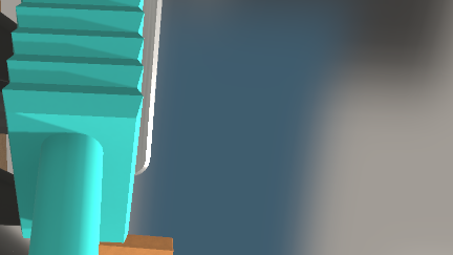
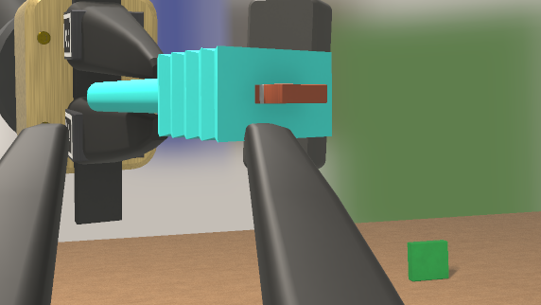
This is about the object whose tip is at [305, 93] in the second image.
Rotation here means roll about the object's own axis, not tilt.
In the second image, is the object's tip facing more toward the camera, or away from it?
toward
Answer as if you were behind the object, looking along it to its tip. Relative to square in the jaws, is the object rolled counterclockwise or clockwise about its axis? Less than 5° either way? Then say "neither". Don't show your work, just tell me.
neither
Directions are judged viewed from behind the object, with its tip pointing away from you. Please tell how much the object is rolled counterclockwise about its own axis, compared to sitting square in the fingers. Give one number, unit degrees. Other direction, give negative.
2
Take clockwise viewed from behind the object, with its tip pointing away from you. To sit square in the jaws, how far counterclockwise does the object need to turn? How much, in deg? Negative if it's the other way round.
-2
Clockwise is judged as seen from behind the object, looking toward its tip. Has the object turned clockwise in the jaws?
no
